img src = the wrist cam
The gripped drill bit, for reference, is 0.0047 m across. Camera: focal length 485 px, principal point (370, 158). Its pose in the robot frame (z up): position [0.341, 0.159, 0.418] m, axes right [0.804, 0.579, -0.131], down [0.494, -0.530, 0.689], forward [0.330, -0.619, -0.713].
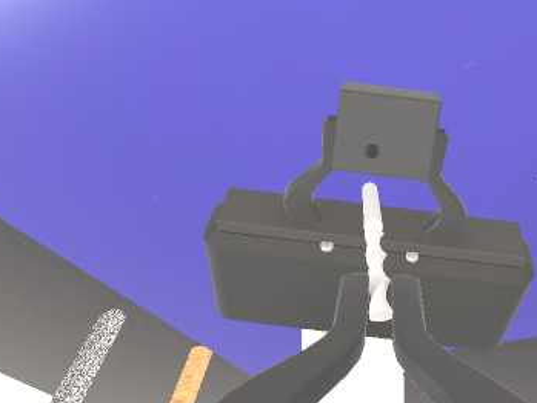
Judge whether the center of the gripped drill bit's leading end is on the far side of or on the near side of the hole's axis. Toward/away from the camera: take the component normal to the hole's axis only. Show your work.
Leading end at (369, 189), hole at (372, 151)
Gap along the axis ≈ 10.7 mm
Pushed straight in, it lands at (370, 178)
Its miss has a component of 26.9 px to the far side
Scale that way ≈ 2.88 px/mm
Offset = 26.9 / 2.88 = 9.3 mm
Answer: far side
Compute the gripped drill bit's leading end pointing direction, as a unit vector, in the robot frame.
[0.17, -0.49, -0.86]
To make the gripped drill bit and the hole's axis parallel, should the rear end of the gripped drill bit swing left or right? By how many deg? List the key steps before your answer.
Leading end at (369, 189)
50 mm back along its center line: (376, 260)
If it were straight, that would be at (361, 266)
The difference has a component of 14.6 px right
At about 4.66 px/mm, that's 14.6 / 4.66 = 3.1 mm
Its rear end leans asin(3.1 / 50) = 4° that way, so its leading end points left
Answer: 4° left
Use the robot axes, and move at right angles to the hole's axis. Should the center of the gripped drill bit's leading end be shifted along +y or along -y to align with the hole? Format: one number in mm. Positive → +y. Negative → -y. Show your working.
Move right ≈ -0.5 mm, along [0.85, 0.52, -0.05]
Move to the far side ≈ -9.4 mm, along [0.48, -0.74, 0.48]
y: -0.5 × 0.52 + -9.4 × -0.74 = 6.7 mm
Answer: 6.7
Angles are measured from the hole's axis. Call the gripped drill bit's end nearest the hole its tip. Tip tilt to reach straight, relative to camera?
2° toward the camera.
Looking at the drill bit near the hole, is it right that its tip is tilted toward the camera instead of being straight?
No
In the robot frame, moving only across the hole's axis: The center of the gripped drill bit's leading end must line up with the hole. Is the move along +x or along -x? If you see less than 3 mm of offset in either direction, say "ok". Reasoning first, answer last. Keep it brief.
Move right ≈ -0.5 mm, along [0.85, 0.52, -0.05]
Move to the far side ≈ -9.4 mm, along [0.48, -0.74, 0.48]
x: -0.5 × 0.85 + -9.4 × 0.48 = -4.9 mm
Answer: -x
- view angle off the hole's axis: 15°
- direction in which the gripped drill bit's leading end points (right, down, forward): [-0.03, -0.25, 0.97]
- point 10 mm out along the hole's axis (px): (371, 159)
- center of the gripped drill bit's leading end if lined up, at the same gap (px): (371, 160)
